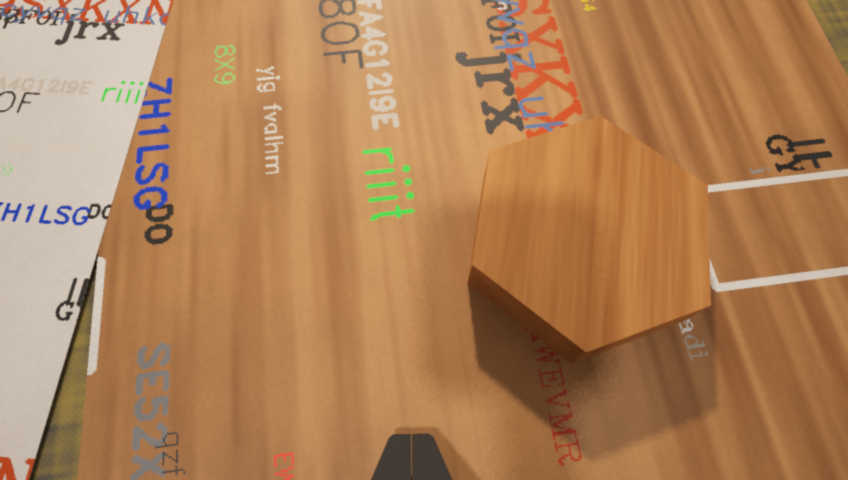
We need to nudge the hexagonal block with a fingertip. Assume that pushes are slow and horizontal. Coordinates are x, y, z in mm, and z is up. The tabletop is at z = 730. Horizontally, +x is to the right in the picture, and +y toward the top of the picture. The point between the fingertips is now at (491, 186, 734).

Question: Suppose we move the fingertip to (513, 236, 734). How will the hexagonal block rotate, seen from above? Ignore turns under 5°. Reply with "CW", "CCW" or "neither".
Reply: CW

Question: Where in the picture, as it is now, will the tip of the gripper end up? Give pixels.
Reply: (504, 219)

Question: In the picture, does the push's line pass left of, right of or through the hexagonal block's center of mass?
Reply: Left of it
